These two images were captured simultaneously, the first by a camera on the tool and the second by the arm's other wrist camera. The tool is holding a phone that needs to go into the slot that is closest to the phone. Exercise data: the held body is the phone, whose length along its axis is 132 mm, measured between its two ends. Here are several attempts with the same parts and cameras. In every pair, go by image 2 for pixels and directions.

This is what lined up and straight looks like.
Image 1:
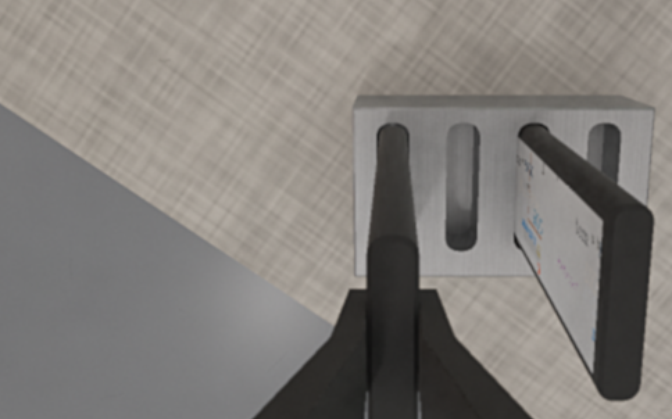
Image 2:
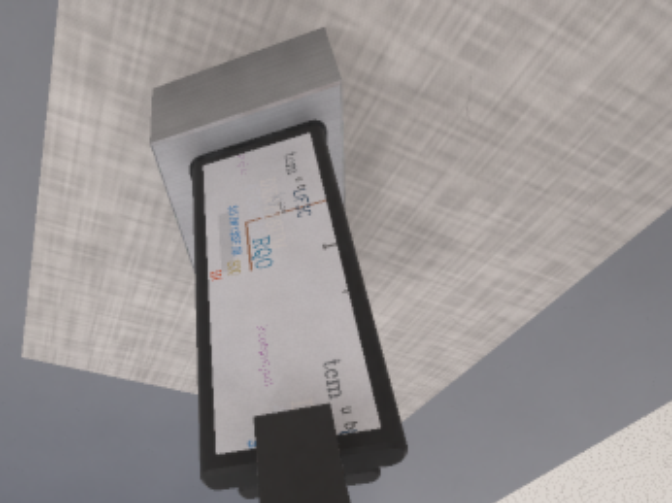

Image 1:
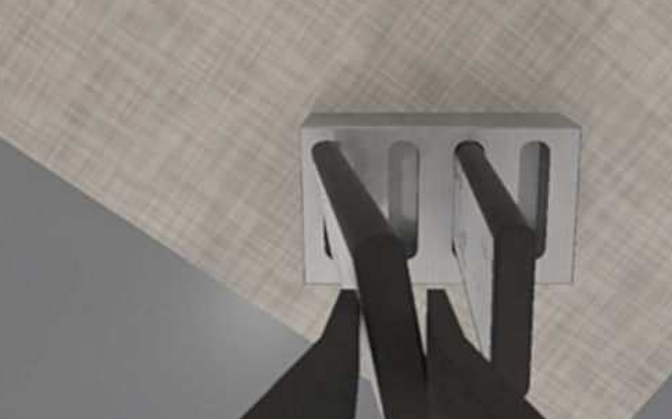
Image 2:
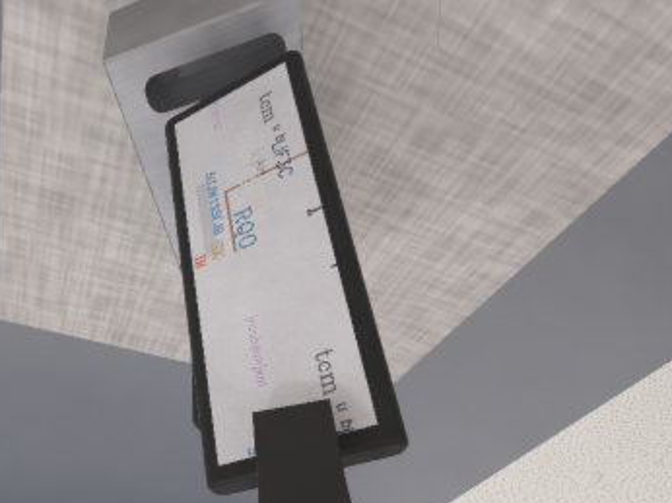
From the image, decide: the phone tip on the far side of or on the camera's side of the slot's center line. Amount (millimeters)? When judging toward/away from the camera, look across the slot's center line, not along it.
0.5 mm to the camera's side

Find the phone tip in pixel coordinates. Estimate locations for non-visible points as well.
(231, 98)

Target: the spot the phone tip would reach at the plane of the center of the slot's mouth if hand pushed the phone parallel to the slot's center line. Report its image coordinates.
(228, 70)
